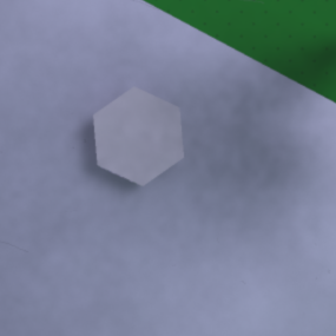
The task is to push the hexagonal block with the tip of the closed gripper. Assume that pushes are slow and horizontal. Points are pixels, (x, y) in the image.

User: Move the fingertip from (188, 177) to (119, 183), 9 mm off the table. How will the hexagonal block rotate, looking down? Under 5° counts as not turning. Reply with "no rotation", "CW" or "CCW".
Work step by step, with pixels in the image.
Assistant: In the image, it goes mostly left.
The center of mass is at (137, 137).
The push's line passes below the center of mass.
Pushing left, below the center of mass, turns it clockwise.
Answer: CW
